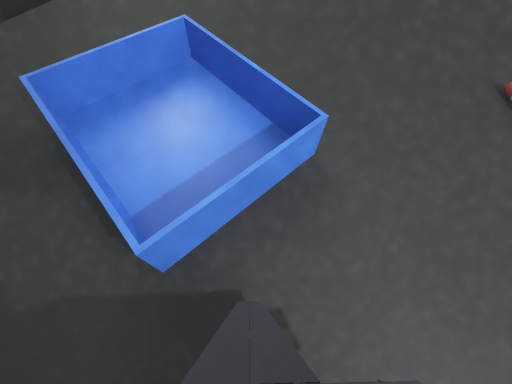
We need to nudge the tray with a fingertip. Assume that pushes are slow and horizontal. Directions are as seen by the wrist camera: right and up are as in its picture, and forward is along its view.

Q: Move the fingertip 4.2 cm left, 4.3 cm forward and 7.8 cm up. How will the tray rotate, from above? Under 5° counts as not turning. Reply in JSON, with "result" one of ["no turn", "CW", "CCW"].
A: {"result": "no turn"}
